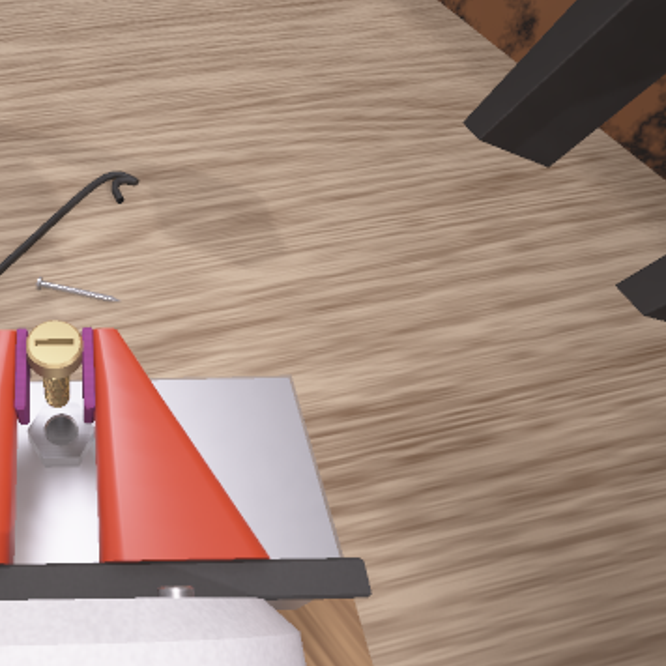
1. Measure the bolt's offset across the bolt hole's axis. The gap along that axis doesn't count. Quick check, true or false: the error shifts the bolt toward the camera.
False

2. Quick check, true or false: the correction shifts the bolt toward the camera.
True

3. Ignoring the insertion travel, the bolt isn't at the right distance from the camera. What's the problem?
It's too far from the camera.
